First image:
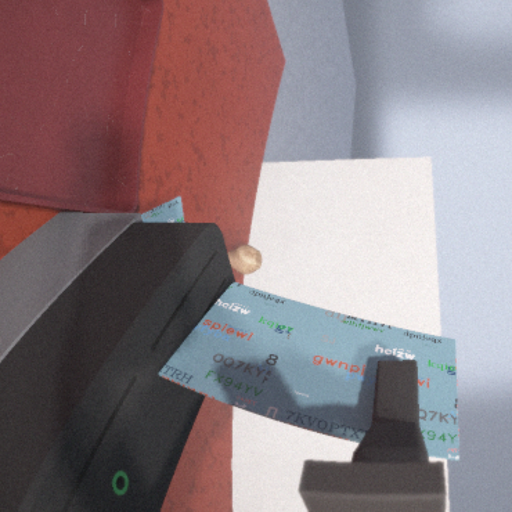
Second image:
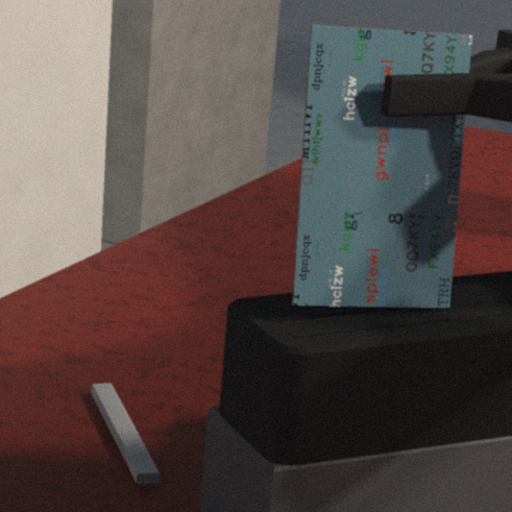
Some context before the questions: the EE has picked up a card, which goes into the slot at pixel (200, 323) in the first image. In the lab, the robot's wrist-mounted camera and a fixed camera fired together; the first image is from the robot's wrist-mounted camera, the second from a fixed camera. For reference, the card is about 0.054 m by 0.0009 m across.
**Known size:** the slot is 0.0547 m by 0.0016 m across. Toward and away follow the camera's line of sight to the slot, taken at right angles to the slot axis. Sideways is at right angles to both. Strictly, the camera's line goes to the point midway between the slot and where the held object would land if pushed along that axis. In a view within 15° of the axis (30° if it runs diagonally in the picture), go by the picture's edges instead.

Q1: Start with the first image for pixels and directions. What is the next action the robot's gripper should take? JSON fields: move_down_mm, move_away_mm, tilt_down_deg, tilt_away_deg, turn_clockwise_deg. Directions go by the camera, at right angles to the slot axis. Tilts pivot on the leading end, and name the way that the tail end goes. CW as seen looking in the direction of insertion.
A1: {"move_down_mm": 0.5, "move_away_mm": 6.5, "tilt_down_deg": -14, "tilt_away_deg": -6, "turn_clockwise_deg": -5}
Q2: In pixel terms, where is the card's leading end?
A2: [199, 322]
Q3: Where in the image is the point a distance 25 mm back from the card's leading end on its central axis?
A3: [268, 346]
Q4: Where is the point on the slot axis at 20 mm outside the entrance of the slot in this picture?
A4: [252, 327]
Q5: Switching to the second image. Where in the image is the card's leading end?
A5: [371, 307]
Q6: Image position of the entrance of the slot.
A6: [350, 312]
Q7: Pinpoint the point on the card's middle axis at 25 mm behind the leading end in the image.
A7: [377, 228]
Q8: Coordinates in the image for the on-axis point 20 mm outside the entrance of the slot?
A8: [357, 253]
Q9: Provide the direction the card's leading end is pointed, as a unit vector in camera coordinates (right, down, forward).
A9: [-0.04, 0.99, 0.15]
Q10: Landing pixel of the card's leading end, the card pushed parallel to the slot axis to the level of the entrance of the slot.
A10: [370, 316]
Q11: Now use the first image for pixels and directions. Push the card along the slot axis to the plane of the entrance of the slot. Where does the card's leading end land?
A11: [191, 321]
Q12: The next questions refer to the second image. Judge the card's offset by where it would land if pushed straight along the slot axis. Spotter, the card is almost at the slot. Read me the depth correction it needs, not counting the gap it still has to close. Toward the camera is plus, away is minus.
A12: -2 mm
